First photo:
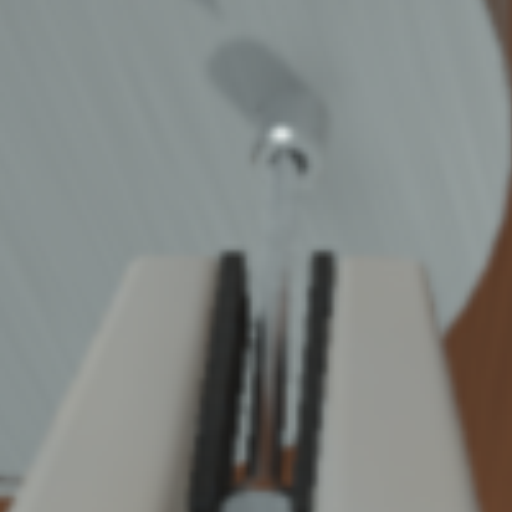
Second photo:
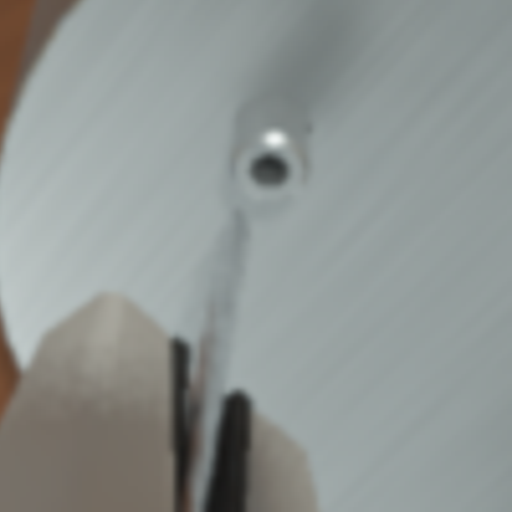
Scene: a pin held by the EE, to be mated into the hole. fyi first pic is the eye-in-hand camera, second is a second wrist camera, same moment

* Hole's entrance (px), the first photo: [289, 164]
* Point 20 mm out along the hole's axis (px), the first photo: [268, 352]
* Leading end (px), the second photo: [240, 205]
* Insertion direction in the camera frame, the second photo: [0.00, -0.71, 0.70]

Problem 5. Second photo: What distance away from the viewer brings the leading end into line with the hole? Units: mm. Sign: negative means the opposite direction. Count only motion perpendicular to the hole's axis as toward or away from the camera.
-2
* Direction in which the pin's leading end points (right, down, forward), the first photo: [-0.03, -0.67, 0.74]
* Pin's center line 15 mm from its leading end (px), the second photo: [215, 345]
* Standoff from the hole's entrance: 2 mm
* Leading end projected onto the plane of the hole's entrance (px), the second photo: [241, 191]
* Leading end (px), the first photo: [285, 148]
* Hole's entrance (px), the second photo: [269, 171]

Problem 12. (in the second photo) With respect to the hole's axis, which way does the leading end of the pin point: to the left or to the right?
Right

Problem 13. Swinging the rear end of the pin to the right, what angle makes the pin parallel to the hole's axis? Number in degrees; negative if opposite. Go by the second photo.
+3
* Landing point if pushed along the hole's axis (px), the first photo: [287, 134]
